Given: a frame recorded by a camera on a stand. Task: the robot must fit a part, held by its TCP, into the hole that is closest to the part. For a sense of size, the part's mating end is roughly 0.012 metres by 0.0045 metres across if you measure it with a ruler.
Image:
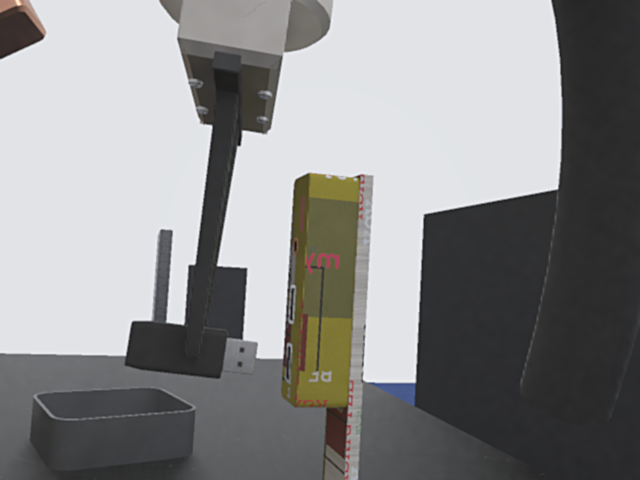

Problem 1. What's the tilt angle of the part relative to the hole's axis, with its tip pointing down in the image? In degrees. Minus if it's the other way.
6
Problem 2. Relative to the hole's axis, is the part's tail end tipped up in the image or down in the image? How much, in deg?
Up, 6 degrees
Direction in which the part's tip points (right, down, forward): [0.98, 0.14, 0.11]
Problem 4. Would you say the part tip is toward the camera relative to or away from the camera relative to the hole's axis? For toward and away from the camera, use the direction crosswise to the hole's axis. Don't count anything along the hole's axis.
Away
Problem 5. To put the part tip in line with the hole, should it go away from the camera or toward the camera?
Toward
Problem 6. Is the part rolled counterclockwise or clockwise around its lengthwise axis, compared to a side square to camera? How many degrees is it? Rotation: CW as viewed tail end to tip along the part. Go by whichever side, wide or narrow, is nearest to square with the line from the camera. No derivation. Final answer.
Clockwise, 6 degrees
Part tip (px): (255, 358)
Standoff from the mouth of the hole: 11.4 mm
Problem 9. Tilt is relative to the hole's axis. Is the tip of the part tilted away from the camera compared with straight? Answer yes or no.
no
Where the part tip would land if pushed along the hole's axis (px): (285, 358)
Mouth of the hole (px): (288, 362)
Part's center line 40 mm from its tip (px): (149, 345)
